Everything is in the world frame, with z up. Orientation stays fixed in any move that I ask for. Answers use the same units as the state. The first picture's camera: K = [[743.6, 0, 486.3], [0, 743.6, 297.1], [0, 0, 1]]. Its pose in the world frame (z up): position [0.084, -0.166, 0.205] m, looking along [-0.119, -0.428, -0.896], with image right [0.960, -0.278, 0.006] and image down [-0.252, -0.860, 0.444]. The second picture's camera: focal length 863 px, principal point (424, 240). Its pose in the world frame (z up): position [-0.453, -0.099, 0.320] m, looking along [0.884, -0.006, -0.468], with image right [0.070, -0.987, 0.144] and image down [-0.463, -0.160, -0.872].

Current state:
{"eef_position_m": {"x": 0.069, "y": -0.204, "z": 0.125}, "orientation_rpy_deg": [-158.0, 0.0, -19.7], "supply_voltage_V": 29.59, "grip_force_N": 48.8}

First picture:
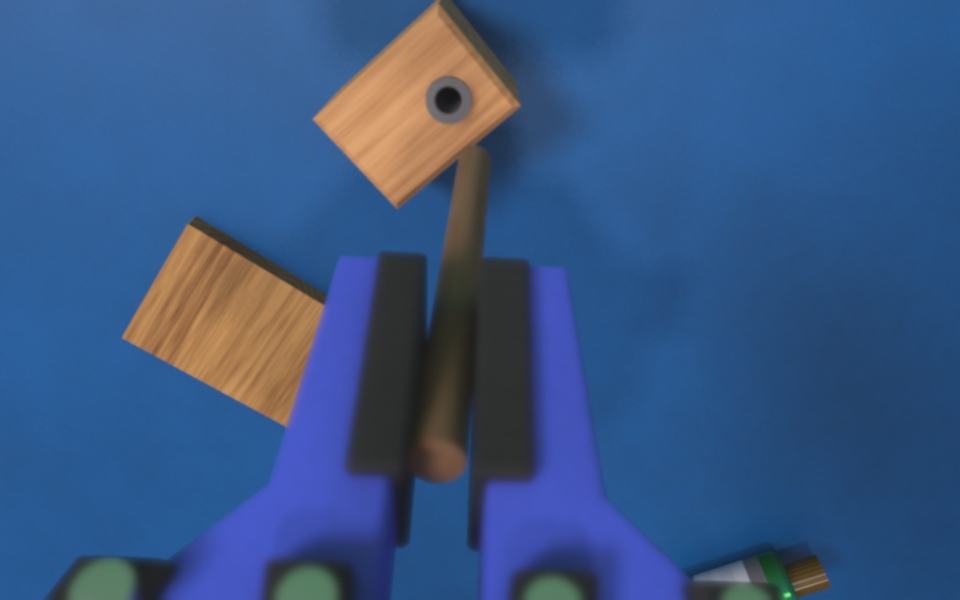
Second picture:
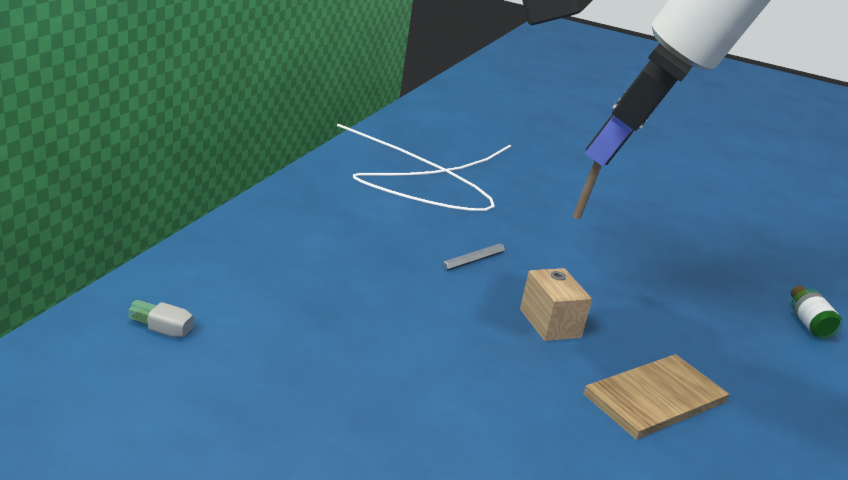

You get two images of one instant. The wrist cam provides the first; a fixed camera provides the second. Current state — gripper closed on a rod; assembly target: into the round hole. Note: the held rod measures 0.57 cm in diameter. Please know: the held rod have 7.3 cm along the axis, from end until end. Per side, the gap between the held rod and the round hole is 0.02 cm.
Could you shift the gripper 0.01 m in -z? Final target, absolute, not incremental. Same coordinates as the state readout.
{"x": 0.069, "y": -0.204, "z": 0.115}
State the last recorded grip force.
48.8 N
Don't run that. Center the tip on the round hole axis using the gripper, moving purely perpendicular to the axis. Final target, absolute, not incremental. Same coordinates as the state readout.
{"x": 0.063, "y": -0.201, "z": 0.125}
